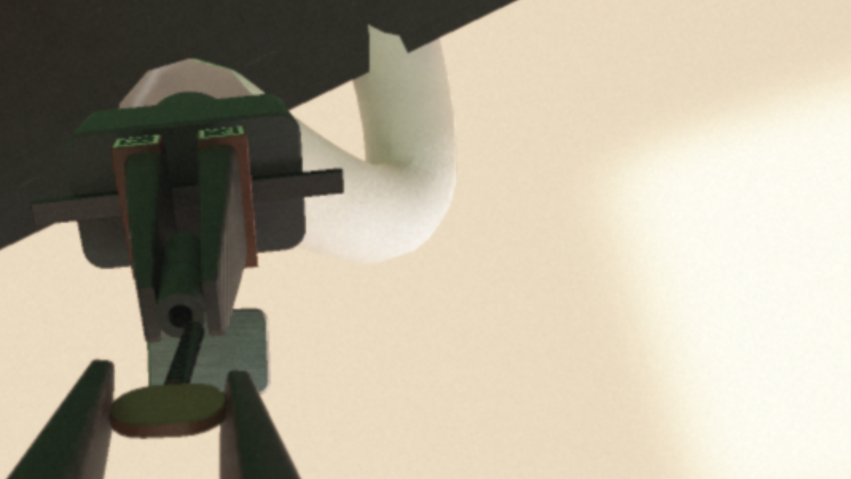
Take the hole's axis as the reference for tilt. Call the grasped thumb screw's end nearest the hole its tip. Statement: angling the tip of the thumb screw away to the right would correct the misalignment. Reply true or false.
false

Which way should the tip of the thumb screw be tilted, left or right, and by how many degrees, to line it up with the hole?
Left, 7 degrees

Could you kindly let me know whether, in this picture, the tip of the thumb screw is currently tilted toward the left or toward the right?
The tip is tilted toward the right.

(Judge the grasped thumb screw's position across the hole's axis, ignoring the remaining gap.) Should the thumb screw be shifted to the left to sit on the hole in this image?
Yes

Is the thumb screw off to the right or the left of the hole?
It's off to the right.

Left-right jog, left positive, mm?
3 mm
